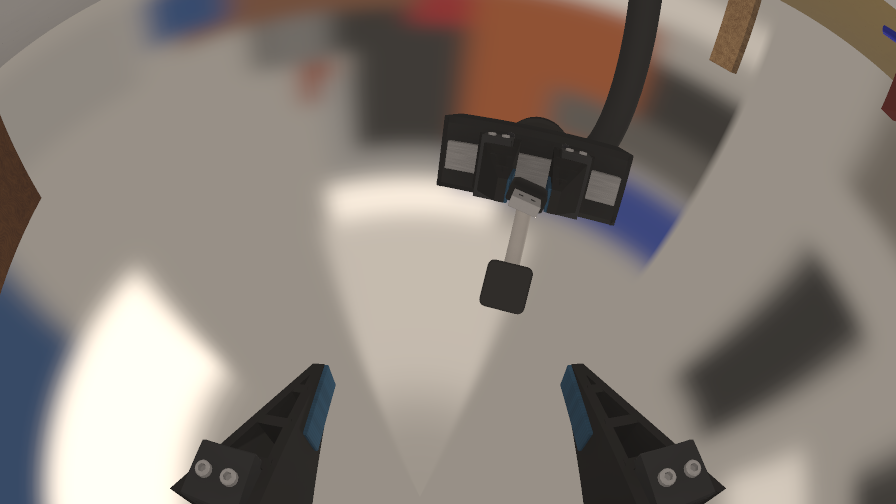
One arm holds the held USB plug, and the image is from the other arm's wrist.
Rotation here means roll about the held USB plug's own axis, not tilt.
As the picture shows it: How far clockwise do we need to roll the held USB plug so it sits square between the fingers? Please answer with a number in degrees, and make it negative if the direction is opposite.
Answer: -11

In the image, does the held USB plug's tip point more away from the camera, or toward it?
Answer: toward
